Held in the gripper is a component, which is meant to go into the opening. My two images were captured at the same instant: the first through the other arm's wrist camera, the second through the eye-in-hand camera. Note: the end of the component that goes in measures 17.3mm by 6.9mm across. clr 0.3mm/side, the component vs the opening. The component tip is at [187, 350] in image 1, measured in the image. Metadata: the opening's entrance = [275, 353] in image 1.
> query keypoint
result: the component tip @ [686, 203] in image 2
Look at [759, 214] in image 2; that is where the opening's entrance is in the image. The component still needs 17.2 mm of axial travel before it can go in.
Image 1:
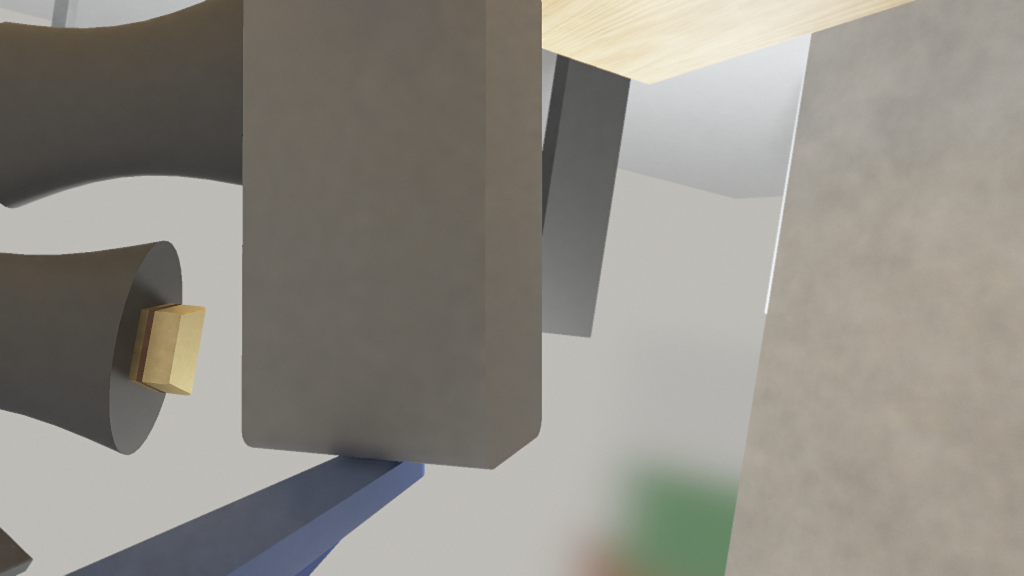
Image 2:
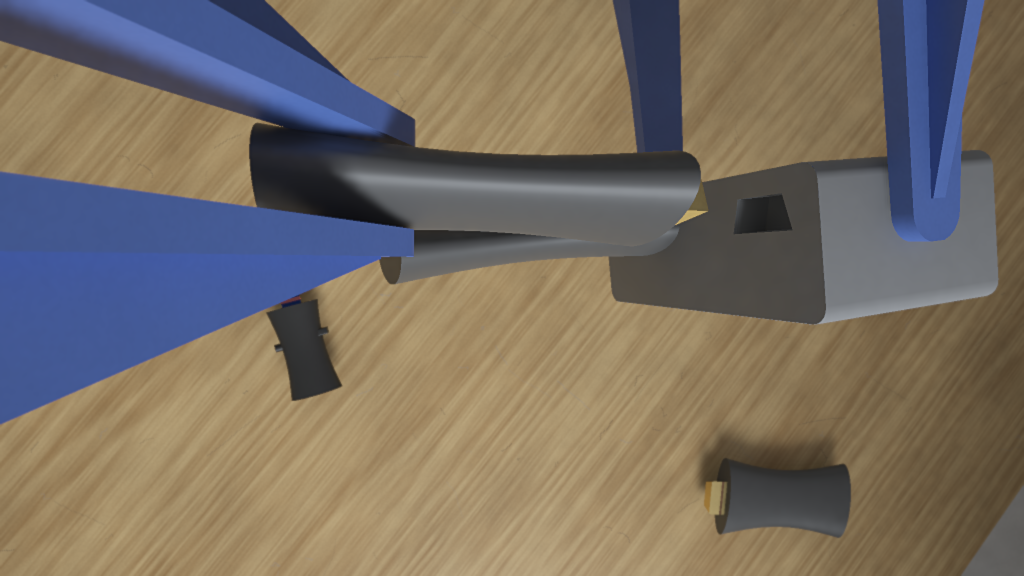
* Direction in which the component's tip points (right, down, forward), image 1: [0.98, 0.08, -0.20]
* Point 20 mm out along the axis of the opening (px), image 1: [190, 350]
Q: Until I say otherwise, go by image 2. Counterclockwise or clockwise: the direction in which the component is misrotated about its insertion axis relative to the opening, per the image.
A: counterclockwise
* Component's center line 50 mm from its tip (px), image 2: [435, 192]
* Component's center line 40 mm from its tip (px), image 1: [12, 330]
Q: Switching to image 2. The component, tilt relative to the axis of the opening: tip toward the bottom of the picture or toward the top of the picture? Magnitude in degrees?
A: Down, 7°
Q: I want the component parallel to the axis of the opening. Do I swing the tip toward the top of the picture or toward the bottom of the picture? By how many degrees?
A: Up, 7°
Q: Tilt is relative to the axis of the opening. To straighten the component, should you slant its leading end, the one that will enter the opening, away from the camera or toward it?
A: away
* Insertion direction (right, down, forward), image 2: [0.94, -0.12, 0.31]
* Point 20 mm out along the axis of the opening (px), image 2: [676, 222]
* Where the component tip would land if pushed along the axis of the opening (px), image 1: [262, 352]
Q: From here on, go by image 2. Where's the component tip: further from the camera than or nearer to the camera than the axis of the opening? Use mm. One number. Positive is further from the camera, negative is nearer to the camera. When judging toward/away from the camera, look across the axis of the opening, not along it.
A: +0.4
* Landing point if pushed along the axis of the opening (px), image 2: [757, 197]
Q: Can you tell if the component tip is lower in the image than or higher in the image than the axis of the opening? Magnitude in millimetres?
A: Higher, 3.5 mm
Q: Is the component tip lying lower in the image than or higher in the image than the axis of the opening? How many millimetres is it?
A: Higher, 3.5 mm
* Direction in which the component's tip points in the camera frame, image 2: [0.97, 0.01, 0.24]
